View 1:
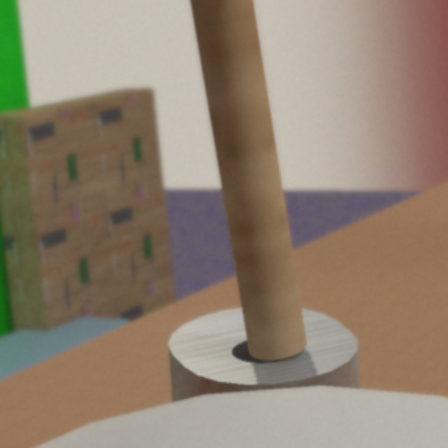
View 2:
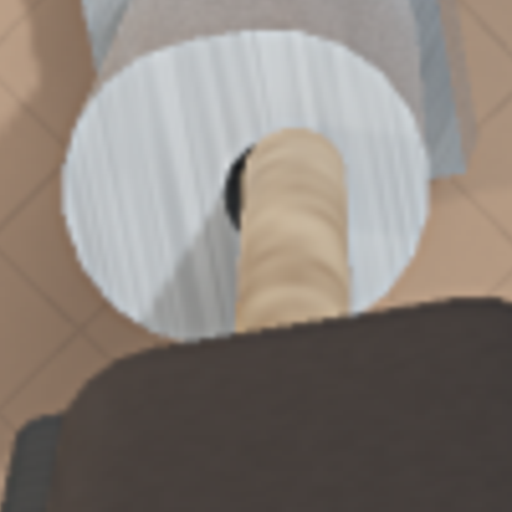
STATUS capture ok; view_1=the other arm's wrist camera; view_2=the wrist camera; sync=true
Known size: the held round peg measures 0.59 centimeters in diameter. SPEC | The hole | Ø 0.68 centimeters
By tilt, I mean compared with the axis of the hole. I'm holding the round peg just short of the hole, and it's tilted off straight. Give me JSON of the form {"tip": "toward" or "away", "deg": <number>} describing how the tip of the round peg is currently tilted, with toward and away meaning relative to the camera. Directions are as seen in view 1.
{"tip": "away", "deg": 2}

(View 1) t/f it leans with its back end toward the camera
true

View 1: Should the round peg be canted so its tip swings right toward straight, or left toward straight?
Left

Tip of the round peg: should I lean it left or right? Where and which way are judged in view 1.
Left.

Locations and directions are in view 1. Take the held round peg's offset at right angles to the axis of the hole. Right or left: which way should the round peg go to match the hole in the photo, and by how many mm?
Left, 1.3 mm

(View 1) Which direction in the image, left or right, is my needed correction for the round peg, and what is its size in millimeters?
Left, 1.3 mm
